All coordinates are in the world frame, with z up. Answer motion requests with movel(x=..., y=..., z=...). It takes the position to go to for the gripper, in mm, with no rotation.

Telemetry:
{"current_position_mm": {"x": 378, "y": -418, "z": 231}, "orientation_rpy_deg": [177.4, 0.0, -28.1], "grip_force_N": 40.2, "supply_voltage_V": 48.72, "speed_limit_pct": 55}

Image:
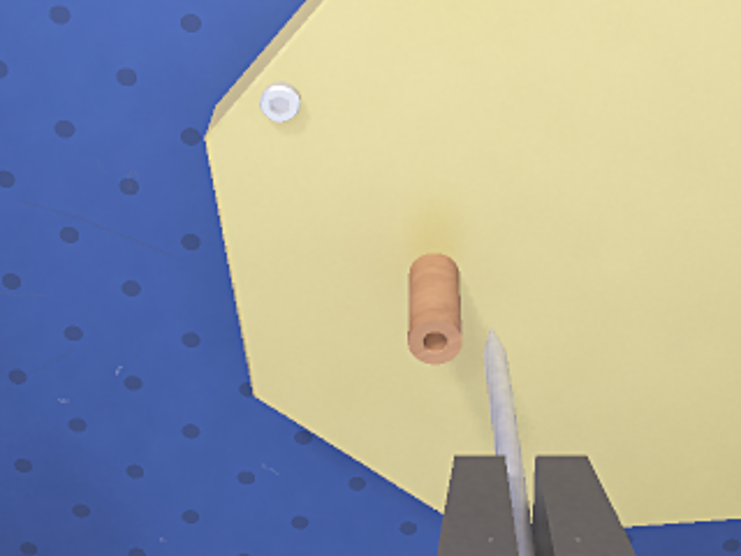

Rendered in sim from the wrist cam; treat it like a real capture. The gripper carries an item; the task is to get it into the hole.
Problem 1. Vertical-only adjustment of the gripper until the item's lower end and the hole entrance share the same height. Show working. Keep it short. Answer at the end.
Now at {"x": 378, "y": -418, "z": 231}
Move by {"x": 0, "y": 0, "z": -21}
x: 378 + 0 = 378
y: -418 + 0 = -418
z: 231 - 21 = 210
=> movel(x=378, y=-418, z=210)

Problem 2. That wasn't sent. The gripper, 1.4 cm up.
movel(x=378, y=-418, z=245)
